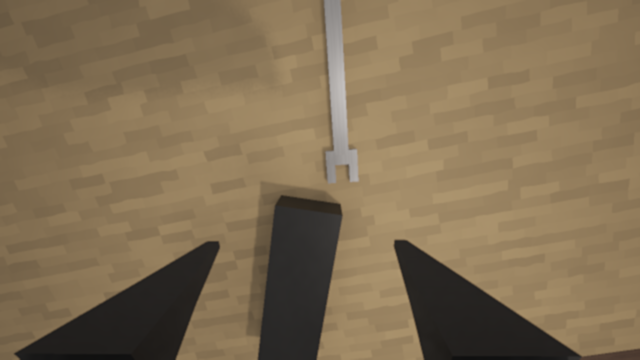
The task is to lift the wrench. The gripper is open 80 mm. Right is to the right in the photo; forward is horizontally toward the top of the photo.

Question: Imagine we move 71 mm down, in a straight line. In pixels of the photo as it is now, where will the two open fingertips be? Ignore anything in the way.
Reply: (259, 198) and (368, 196)

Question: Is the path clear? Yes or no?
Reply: Yes
